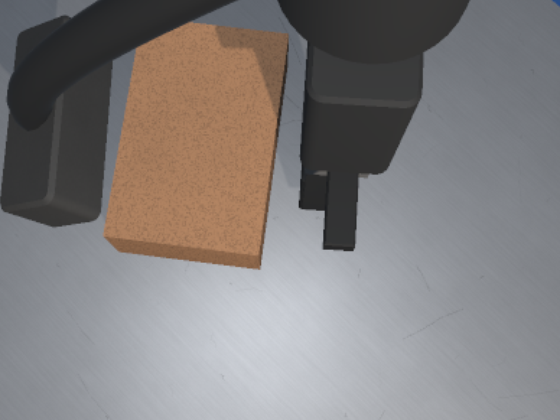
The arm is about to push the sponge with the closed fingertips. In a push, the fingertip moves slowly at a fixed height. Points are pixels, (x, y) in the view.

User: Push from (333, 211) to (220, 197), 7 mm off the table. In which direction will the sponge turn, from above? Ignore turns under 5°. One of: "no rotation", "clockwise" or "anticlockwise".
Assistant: clockwise
